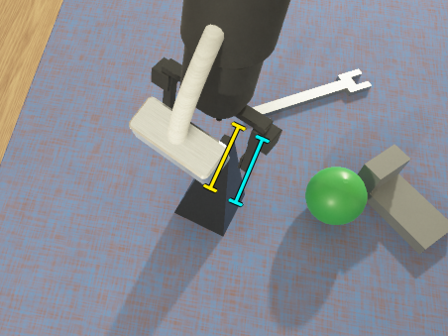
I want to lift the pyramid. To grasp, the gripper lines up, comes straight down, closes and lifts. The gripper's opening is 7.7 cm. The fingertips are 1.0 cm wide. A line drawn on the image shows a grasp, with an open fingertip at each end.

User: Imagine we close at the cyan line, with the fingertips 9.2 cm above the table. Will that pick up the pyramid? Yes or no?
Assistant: No
